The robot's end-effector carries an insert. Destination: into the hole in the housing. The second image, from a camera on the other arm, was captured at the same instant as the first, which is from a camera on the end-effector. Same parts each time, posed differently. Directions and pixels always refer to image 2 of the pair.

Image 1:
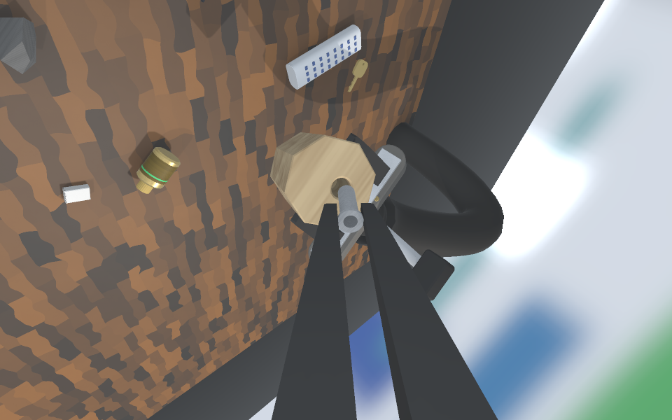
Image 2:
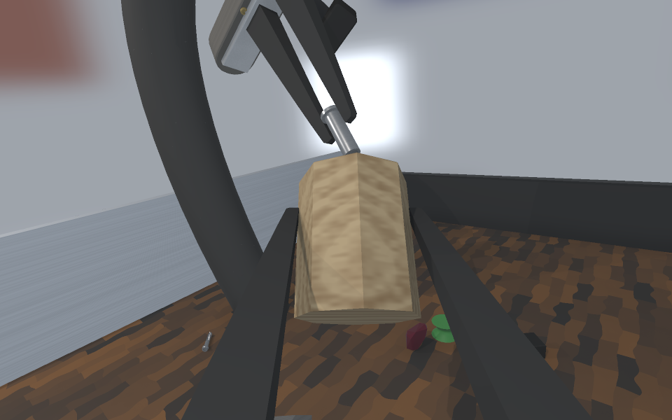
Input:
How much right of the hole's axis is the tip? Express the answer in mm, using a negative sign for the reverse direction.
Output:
-1.2

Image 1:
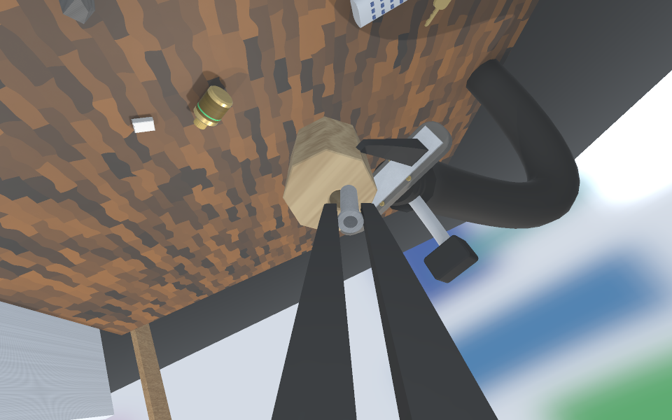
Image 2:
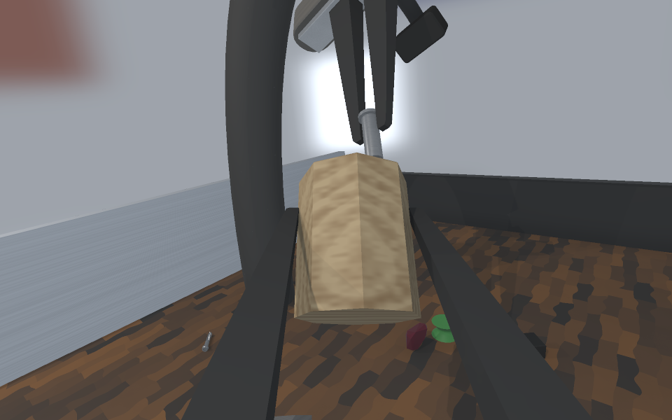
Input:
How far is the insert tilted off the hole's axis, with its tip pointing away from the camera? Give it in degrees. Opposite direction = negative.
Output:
-1
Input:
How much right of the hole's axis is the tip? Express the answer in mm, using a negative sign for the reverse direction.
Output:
9.8

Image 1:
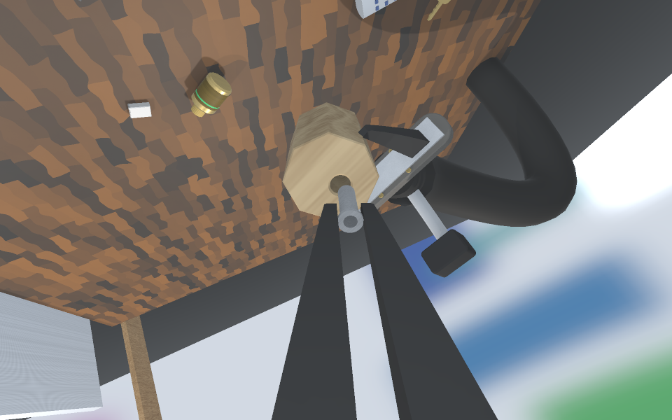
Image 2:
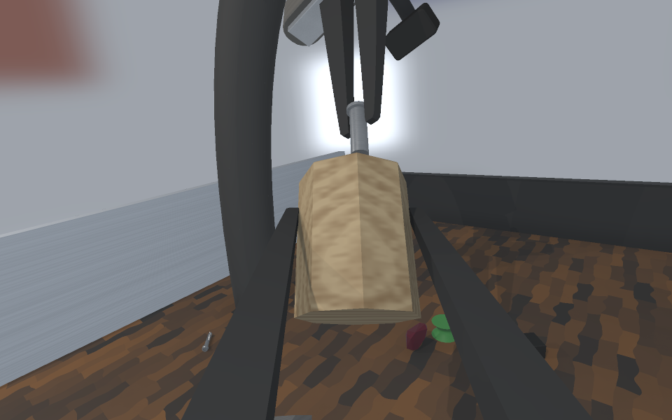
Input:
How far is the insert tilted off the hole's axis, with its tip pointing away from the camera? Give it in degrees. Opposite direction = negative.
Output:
0
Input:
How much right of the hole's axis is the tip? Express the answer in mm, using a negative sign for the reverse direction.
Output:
2.6
